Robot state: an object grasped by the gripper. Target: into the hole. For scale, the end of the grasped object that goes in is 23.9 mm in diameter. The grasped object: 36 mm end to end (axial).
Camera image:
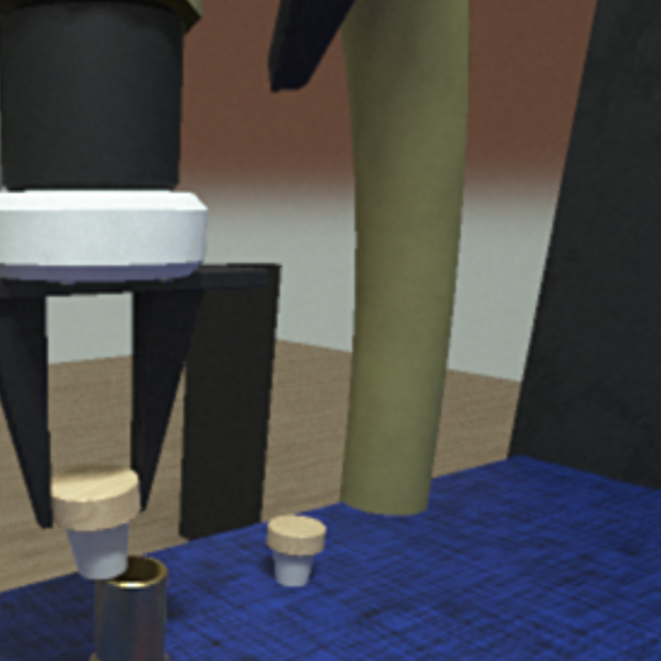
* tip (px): x=102, y=567
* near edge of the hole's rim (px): x=131, y=583
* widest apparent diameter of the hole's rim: 63 px
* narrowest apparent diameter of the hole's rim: 27 px
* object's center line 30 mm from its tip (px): x=93, y=495
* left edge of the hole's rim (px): x=99, y=568
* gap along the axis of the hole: 1 mm
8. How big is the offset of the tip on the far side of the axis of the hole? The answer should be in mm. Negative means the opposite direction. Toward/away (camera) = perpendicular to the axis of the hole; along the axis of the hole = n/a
-1
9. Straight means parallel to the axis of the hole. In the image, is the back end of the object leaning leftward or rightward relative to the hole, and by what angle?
Leftward, 6°
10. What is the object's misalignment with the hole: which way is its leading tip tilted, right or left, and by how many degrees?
Right, 6 degrees
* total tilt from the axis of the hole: 7 degrees
